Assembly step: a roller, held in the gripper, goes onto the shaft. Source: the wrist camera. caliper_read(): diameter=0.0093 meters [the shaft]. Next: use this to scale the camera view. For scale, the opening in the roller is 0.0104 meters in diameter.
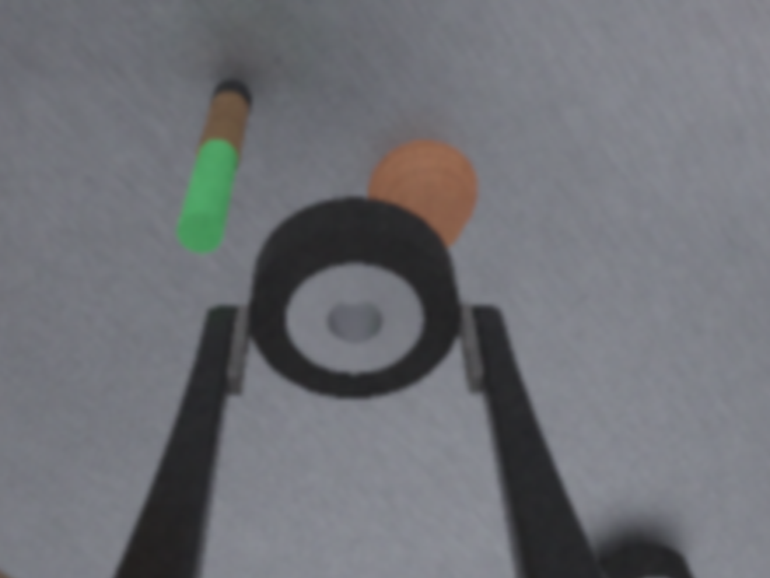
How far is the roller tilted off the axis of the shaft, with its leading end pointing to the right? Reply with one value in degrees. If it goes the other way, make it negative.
1
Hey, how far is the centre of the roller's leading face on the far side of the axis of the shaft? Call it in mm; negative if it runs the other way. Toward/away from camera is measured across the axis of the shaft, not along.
2
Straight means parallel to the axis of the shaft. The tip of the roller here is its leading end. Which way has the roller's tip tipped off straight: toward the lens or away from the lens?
Toward the lens, by 5°.
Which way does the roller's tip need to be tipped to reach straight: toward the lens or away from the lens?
Away from the lens, by 5°.
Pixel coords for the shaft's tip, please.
(200, 233)
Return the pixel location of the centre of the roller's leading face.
(354, 283)
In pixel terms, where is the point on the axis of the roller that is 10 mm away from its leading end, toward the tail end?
(354, 313)
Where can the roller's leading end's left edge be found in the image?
(253, 273)
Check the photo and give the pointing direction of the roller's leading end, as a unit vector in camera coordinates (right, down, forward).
[-0.01, -0.62, 0.78]
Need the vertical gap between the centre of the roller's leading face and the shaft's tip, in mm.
11 mm
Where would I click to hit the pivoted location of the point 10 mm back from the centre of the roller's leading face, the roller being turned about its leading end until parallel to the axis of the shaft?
(356, 310)
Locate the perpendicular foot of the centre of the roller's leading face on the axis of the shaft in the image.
(193, 259)
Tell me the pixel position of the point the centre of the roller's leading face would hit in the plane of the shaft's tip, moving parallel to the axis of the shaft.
(352, 256)
